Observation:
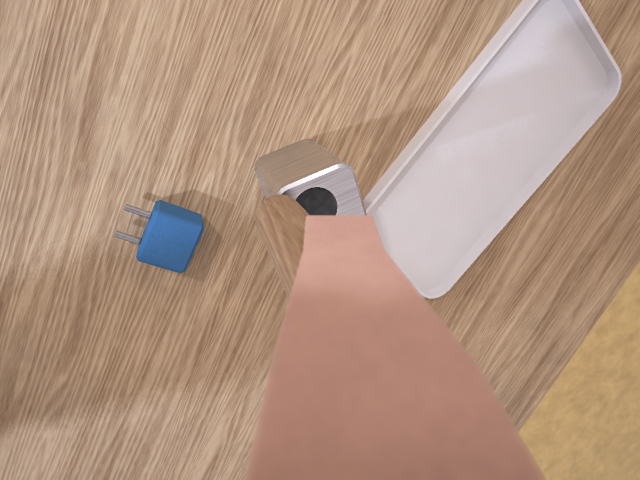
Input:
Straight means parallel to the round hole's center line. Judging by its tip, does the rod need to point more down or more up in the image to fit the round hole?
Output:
up
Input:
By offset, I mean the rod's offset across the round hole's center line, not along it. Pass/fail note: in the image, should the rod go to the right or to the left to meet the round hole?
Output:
To the right
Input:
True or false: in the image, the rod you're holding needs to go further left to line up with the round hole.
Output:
False
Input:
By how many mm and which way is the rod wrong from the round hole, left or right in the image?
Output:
22 mm left
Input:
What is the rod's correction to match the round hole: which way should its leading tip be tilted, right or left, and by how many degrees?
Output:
Left, 2.0 degrees
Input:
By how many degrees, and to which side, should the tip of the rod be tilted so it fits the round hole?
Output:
2.0° to the left
